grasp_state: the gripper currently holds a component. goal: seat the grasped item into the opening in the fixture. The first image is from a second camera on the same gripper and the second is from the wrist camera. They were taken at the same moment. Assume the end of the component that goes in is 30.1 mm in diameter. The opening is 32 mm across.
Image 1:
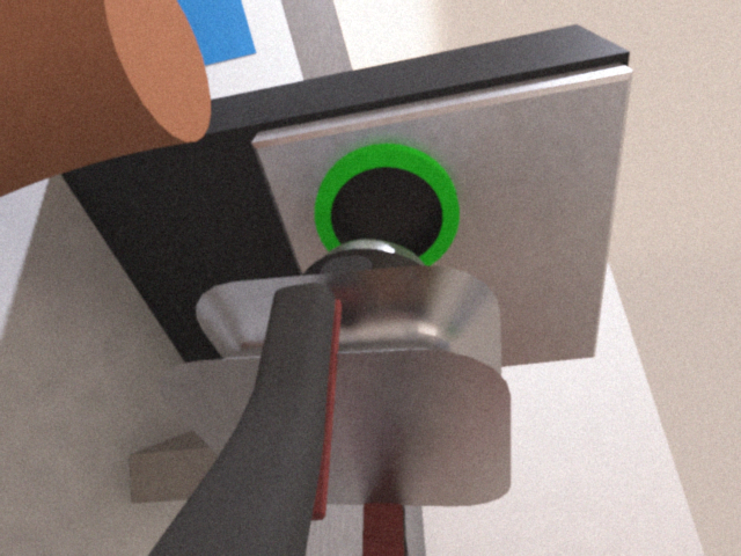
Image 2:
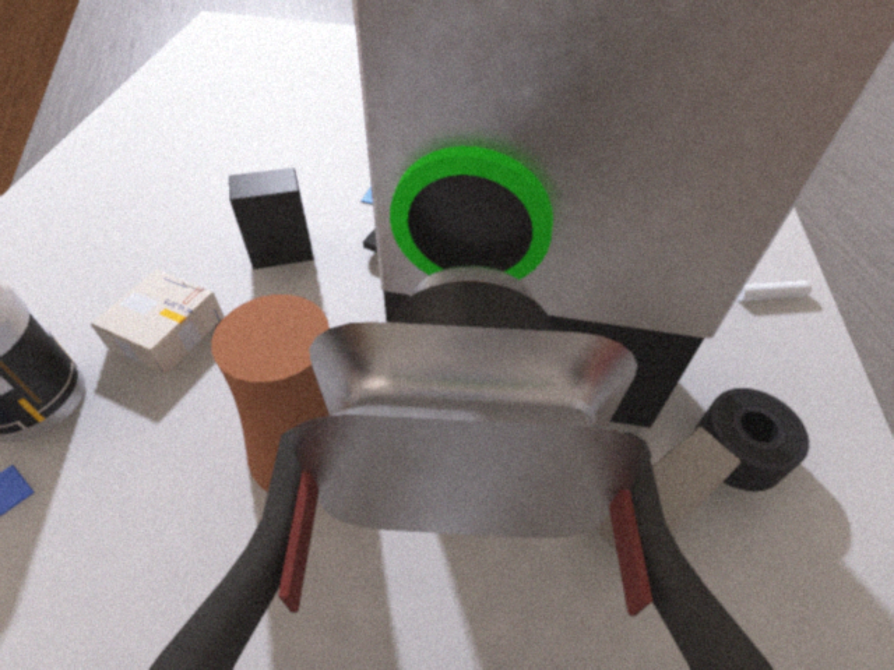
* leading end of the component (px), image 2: x=472, y=308
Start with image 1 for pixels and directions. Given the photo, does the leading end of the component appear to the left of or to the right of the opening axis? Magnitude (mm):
left, 2.5 mm
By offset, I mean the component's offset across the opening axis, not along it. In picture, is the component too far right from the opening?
No
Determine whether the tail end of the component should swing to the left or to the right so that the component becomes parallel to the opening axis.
right
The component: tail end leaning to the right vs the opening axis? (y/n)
no
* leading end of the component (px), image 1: x=373, y=283
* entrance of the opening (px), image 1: x=386, y=220
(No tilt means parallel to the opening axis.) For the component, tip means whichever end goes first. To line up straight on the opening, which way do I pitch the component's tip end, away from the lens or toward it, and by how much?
Away from the lens, 8°
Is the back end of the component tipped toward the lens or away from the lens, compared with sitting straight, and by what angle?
Away from the lens, 8°
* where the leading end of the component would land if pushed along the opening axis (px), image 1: x=377, y=234
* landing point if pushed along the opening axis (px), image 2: x=485, y=243
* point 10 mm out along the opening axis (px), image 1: x=385, y=238
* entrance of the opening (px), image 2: x=469, y=230
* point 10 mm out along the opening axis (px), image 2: x=463, y=256
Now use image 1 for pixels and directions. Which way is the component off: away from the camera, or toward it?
away
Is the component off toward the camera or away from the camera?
away from the camera
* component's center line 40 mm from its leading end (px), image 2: x=465, y=473
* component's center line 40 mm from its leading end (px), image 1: x=353, y=431
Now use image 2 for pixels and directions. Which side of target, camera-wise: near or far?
Far.
